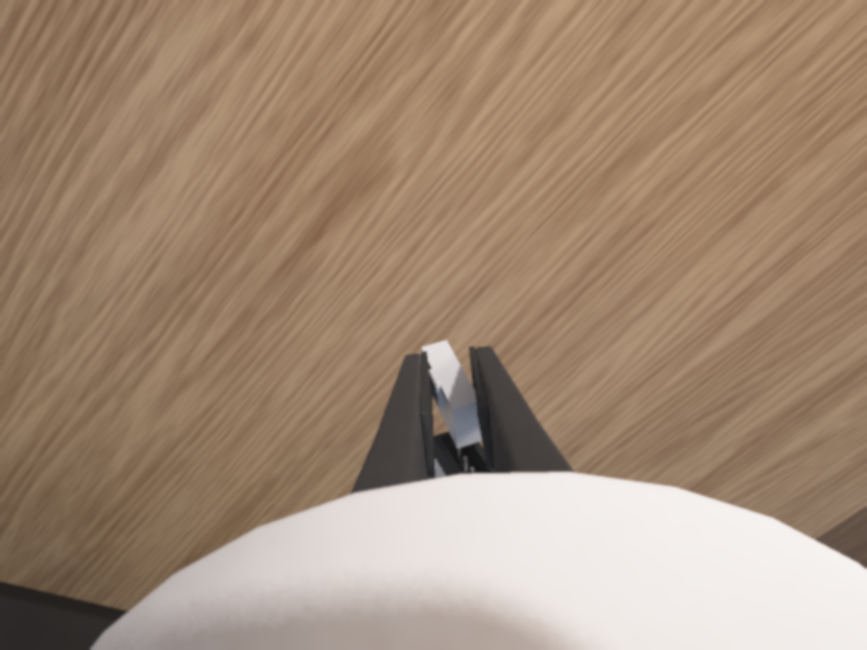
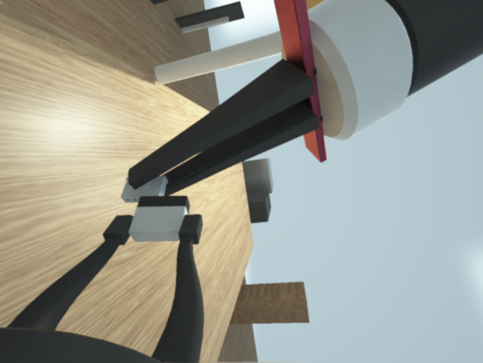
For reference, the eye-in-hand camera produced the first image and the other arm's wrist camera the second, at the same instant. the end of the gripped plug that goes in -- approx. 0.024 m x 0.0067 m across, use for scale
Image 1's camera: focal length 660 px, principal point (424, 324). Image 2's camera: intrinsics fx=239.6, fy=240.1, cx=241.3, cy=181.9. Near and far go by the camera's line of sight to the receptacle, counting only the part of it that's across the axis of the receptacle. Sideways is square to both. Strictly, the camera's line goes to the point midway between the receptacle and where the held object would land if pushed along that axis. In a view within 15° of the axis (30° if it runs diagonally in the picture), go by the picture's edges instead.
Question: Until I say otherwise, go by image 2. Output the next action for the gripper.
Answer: Tilt the gripped plug's tail end 4.6° to the far side, pivoting on its leading end. Turn it 4.7° counterclockwise, as seen from its tail end. Move the gripped plug 13.7 mm right and 8.6 mm to the near side. Then guide it straight in.

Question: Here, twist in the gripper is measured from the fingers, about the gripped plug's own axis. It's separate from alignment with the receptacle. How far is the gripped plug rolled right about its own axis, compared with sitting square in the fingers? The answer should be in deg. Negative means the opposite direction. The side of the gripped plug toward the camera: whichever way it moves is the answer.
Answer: 15.5

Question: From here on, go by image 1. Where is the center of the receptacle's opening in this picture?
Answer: (472, 464)

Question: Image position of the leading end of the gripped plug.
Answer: (453, 414)

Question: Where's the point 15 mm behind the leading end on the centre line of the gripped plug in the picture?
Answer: (449, 374)

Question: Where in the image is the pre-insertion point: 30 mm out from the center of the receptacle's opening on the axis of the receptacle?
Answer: (470, 373)

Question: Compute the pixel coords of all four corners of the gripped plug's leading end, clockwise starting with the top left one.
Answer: (428, 389), (450, 383), (481, 441), (457, 449)

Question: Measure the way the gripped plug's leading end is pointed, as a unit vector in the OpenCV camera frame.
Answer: [0.10, 0.78, 0.62]

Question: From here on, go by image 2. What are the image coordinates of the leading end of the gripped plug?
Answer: (141, 199)

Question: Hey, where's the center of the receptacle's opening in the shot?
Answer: (165, 201)

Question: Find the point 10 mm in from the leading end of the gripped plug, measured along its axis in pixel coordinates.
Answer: (145, 186)

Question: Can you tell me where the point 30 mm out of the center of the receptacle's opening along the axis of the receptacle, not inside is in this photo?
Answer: (173, 165)

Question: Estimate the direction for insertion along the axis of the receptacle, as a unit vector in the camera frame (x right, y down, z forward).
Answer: [0.02, 0.75, -0.66]

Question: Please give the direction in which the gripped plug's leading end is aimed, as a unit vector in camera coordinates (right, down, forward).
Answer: [-0.02, 0.80, -0.60]

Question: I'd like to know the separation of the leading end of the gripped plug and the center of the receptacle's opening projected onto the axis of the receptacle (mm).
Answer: 3.3 mm

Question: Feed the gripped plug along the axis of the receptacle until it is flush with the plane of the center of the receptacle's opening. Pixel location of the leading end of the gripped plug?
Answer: (140, 203)

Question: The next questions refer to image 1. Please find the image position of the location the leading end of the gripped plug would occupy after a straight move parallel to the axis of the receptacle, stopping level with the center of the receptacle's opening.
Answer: (454, 423)
